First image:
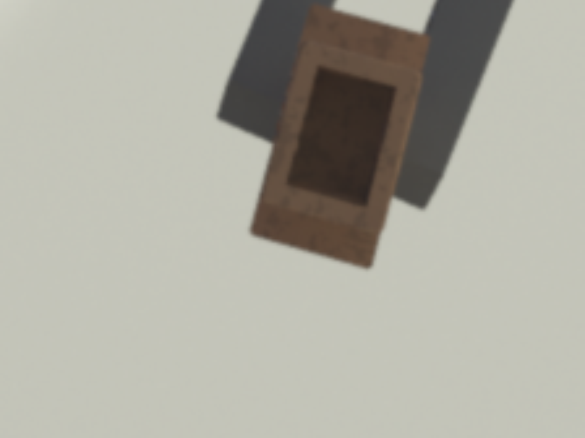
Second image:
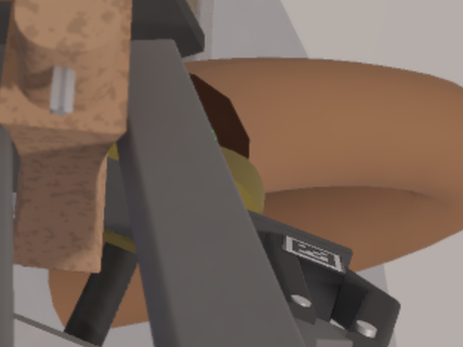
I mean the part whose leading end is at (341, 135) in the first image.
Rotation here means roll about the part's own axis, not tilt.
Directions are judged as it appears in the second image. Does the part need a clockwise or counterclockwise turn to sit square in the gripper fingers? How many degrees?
Counterclockwise, 8 degrees
